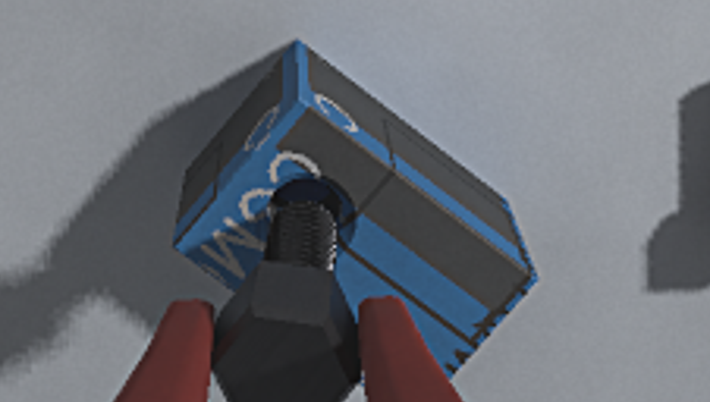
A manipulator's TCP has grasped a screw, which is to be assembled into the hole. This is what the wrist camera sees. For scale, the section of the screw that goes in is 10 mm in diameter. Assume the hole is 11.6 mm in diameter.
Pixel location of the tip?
[303, 230]

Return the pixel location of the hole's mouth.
[305, 221]

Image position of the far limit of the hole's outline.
[306, 258]

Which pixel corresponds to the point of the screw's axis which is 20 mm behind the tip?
[291, 313]

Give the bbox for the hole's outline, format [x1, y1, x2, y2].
[265, 183, 344, 258]

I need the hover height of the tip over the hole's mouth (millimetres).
1.6

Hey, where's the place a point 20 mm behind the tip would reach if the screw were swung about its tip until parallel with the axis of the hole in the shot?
[306, 314]

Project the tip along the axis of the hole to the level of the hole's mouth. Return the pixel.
[303, 224]

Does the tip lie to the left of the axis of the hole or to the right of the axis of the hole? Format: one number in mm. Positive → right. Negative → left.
-0.2

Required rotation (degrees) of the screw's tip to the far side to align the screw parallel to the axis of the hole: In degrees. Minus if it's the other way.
-1
